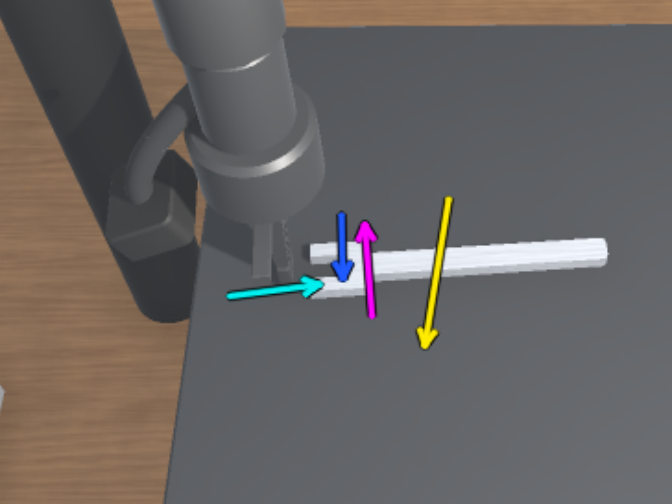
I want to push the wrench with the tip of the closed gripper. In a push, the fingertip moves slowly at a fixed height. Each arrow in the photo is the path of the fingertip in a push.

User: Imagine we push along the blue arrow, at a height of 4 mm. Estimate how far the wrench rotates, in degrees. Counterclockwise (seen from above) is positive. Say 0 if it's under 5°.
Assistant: 17
